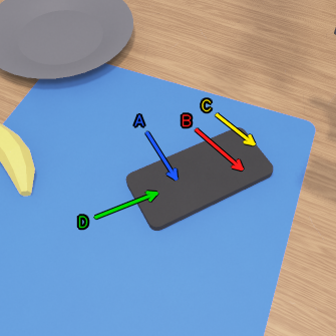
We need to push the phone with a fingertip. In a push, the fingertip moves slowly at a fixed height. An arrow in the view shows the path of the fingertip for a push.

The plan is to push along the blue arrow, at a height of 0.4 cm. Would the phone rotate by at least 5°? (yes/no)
yes
